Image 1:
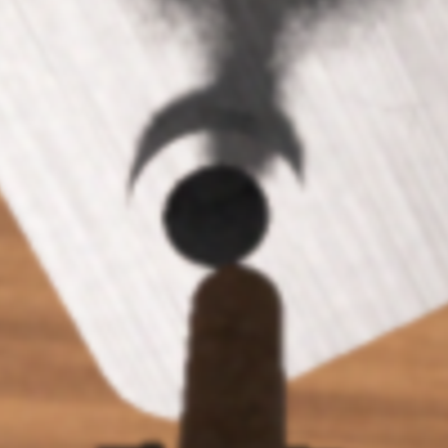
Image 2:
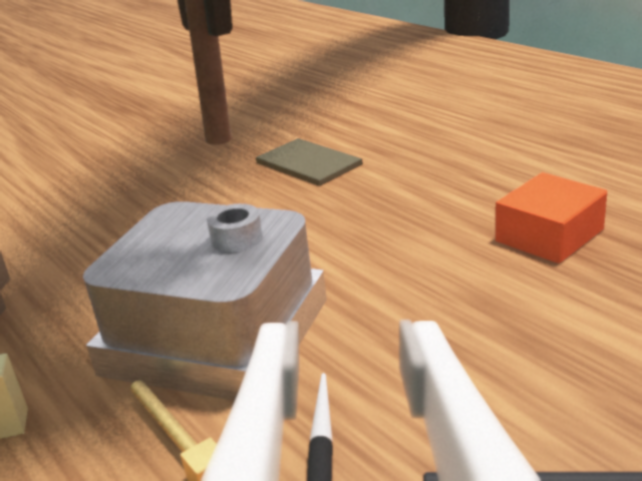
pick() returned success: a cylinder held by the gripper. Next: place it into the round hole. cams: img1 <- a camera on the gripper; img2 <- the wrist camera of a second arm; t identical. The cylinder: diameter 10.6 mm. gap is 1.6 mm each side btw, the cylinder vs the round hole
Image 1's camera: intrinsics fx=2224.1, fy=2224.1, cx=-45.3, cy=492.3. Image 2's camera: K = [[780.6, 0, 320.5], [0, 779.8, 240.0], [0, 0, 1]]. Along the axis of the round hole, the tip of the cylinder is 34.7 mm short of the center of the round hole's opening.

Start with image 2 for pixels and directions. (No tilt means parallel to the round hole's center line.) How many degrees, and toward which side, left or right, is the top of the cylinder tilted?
2 degrees, right

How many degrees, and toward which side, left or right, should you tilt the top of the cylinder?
2 degrees, left

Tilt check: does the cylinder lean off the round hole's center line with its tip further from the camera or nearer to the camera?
Further

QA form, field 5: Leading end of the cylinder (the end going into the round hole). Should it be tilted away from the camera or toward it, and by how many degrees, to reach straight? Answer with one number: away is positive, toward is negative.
-3°
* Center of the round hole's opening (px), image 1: (216, 216)
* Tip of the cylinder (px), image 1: (236, 308)
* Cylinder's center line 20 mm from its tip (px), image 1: (234, 372)
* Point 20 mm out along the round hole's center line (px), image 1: (223, 266)
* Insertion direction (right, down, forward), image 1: [0.06, -0.41, 0.91]
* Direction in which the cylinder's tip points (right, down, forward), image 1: [0.12, -0.41, 0.90]
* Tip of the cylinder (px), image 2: (218, 139)
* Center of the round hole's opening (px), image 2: (232, 215)
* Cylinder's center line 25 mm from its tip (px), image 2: (210, 79)
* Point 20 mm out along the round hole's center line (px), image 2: (225, 173)
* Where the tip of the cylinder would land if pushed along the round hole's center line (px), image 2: (231, 215)
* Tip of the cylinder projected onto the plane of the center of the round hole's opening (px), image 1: (222, 217)
